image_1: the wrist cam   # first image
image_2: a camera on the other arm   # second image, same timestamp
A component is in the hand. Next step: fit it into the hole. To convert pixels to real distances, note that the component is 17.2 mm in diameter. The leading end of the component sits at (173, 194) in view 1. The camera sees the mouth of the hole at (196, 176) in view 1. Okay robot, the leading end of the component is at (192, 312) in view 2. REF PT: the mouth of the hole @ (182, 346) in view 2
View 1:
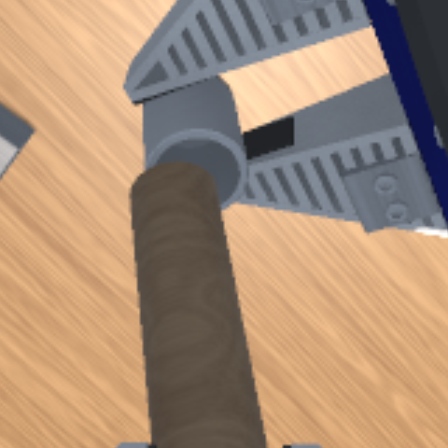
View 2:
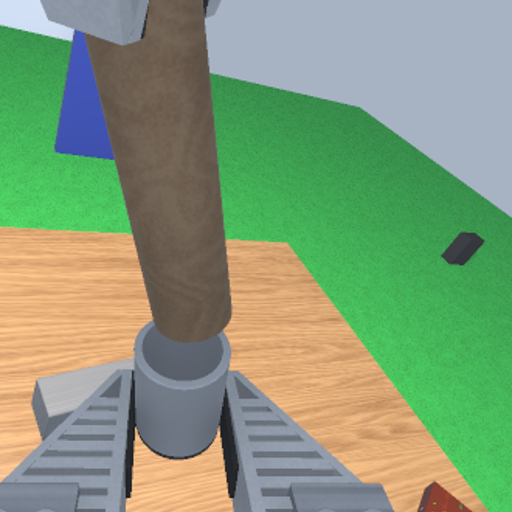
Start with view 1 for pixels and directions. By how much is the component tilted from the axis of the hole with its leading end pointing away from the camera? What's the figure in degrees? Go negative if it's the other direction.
-10
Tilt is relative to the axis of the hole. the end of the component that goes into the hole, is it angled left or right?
left
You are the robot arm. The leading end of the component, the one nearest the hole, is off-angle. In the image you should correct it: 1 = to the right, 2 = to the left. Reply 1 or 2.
1
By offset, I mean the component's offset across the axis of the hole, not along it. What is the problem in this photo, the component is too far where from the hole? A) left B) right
A
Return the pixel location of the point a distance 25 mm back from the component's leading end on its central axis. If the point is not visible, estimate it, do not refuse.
(187, 293)
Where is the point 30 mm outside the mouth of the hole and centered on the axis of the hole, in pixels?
(207, 270)
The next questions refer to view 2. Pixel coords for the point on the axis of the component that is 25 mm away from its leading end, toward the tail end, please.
(176, 216)
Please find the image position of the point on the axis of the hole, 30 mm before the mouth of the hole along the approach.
(190, 235)
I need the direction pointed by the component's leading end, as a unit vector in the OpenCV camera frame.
[0.15, 0.79, 0.59]
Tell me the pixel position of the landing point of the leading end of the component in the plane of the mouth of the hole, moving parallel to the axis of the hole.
(190, 331)
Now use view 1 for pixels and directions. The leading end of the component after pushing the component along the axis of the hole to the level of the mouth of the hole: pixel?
(172, 177)
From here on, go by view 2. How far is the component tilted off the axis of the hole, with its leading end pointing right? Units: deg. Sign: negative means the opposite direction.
10
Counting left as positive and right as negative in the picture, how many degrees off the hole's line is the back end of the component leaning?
10°
